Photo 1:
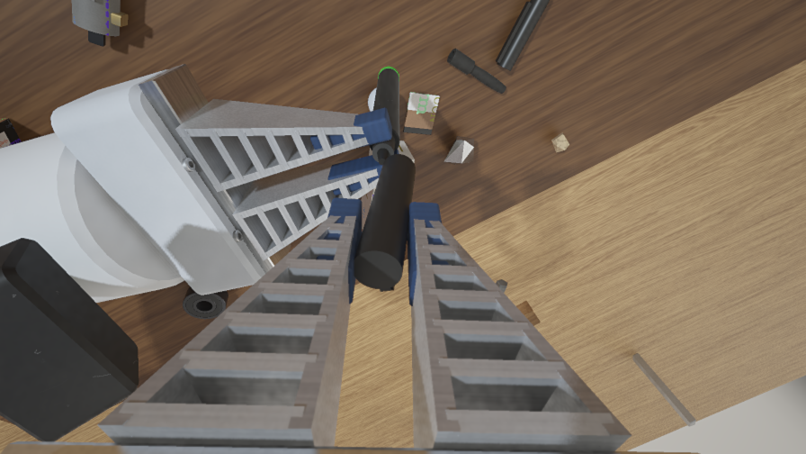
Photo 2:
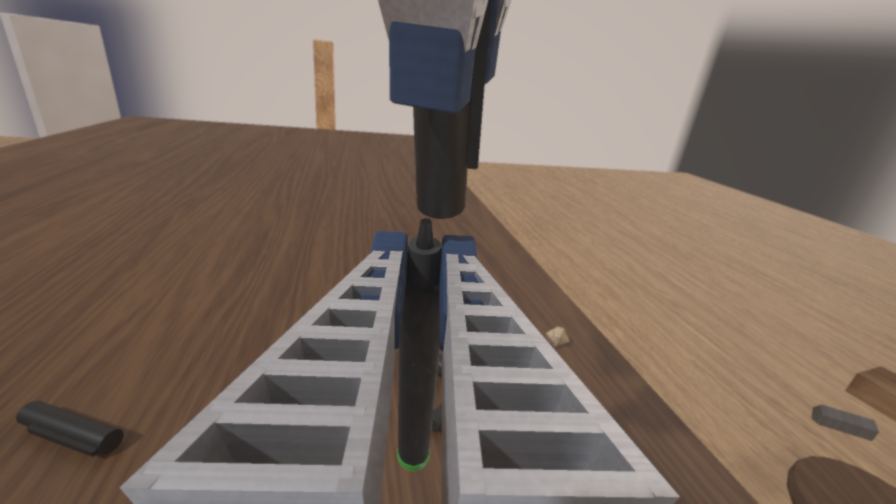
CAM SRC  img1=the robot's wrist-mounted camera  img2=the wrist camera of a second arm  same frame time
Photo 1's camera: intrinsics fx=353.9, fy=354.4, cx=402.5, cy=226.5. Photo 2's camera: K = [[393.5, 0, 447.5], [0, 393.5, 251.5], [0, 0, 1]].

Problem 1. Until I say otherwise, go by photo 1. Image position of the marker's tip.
[382, 162]
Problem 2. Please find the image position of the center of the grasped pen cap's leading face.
[399, 169]
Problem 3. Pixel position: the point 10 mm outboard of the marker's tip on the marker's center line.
[381, 175]
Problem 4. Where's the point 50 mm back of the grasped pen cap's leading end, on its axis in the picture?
[380, 257]
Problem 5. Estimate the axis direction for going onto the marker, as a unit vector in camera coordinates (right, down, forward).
[-0.01, -0.61, 0.80]
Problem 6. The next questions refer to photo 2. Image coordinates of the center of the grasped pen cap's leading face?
[441, 205]
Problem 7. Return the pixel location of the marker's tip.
[426, 221]
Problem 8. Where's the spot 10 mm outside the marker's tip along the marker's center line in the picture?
[428, 183]
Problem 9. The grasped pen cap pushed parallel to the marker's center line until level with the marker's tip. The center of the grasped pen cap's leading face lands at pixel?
[440, 210]
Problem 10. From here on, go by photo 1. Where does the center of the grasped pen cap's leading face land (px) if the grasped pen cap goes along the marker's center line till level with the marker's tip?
[399, 167]
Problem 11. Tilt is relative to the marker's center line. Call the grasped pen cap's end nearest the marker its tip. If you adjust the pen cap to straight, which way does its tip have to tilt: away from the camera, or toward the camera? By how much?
Toward the camera, 2 degrees
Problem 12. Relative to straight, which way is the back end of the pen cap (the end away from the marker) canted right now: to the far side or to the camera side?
Camera side
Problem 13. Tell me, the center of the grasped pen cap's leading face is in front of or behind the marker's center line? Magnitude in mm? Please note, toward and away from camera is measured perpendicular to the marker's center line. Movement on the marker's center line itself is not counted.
Behind, 1.8 mm
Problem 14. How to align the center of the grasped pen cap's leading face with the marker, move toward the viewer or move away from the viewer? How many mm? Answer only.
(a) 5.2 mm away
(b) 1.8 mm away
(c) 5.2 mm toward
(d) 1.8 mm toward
d
